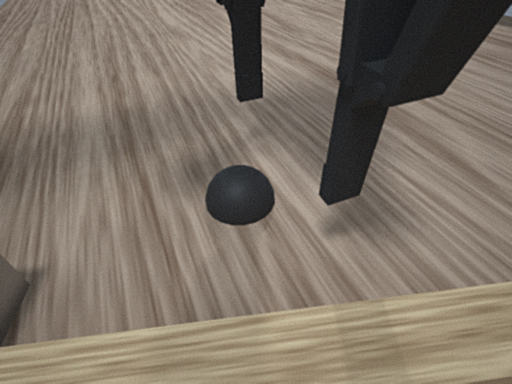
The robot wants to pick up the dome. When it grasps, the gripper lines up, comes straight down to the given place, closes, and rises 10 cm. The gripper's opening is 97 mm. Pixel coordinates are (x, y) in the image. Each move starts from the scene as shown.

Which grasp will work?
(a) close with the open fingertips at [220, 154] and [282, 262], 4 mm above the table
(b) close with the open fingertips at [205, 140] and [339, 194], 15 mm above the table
(a)
